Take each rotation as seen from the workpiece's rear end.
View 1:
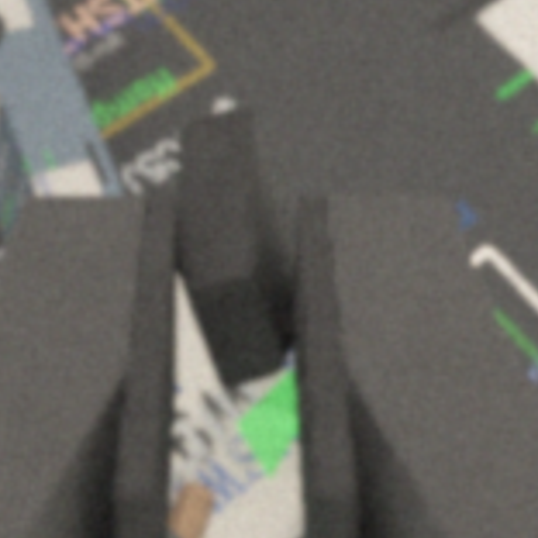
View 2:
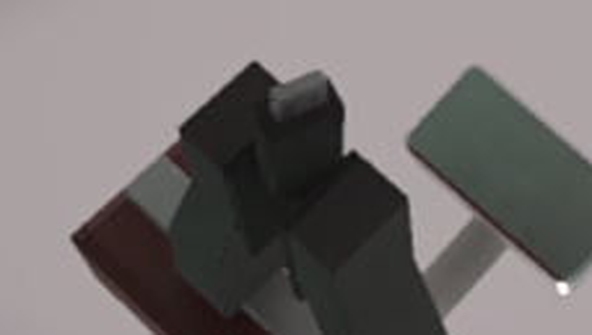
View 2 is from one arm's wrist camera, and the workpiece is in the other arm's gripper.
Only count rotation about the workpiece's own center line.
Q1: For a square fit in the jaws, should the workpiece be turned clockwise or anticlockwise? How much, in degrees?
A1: 19° clockwise

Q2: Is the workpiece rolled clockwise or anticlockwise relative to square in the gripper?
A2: anticlockwise
